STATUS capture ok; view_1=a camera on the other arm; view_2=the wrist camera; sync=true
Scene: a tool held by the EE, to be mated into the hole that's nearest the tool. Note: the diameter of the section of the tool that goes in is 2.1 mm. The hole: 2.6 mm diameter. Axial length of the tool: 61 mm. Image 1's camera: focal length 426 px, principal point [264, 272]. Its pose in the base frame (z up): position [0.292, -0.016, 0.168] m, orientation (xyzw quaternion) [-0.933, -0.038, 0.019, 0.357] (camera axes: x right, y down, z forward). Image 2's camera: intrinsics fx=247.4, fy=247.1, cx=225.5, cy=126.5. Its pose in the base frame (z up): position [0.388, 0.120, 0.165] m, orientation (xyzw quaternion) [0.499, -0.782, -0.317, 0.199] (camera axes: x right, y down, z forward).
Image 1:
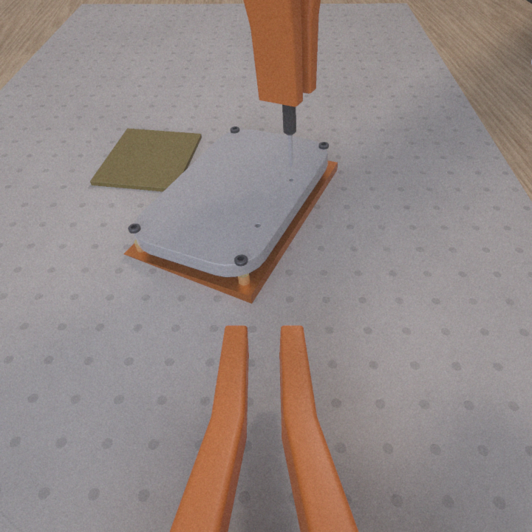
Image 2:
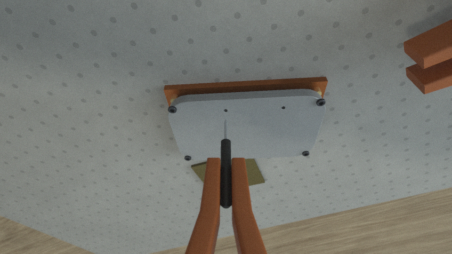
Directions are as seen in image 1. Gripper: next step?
It's lined up and straight, so push it straight in.

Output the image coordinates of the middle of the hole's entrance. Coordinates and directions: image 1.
[291, 179]

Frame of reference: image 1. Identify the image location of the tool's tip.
[291, 166]

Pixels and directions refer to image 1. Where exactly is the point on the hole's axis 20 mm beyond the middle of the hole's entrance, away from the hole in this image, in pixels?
[290, 144]

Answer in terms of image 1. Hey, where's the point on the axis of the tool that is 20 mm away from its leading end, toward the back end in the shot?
[289, 129]

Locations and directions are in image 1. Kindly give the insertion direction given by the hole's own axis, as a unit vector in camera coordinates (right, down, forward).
[0.07, 0.69, 0.72]

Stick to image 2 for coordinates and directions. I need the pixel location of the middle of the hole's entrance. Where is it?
[225, 110]

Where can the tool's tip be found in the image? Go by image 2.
[225, 118]

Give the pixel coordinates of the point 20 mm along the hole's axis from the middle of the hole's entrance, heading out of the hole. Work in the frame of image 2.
[225, 133]

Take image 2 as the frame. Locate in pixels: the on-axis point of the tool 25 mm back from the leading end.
[225, 149]

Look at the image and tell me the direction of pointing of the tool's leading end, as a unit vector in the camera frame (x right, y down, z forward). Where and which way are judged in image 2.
[0.00, -0.75, 0.67]

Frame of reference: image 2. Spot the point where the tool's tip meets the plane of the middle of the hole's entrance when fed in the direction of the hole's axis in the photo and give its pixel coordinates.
[225, 110]

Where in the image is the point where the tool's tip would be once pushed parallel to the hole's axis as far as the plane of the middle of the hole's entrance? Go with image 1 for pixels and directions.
[291, 179]
